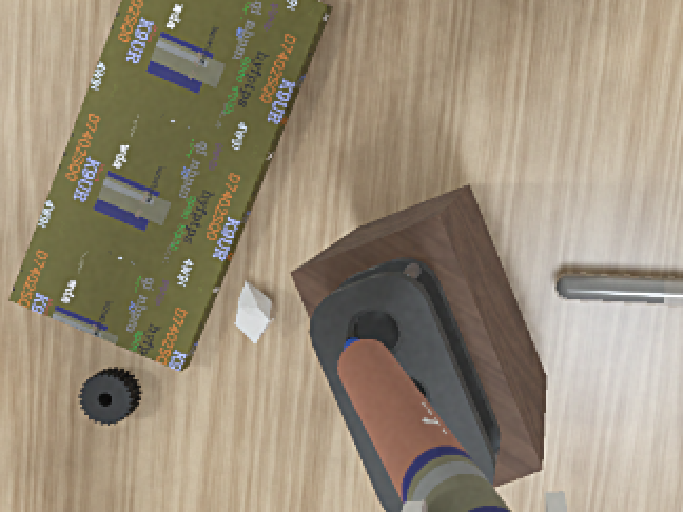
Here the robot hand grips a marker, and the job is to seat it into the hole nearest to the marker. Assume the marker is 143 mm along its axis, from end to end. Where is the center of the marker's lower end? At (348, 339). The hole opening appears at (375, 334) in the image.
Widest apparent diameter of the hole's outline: 46 px
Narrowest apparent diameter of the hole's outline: 44 px
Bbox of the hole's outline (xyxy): [352, 312, 398, 357]
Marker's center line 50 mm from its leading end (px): (383, 395)
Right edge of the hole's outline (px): (398, 334)
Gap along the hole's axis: 17 mm
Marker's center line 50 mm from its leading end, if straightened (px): (291, 406)
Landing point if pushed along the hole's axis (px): (362, 322)
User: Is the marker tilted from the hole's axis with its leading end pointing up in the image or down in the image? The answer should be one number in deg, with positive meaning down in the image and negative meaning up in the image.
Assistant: 1
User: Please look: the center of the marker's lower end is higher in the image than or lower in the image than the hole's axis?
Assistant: Higher
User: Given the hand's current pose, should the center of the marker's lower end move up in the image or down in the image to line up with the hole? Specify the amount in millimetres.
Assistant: Down, 4 mm
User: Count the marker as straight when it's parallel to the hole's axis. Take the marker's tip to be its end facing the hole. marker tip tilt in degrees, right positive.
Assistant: -24
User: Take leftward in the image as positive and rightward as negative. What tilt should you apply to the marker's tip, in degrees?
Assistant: -24°
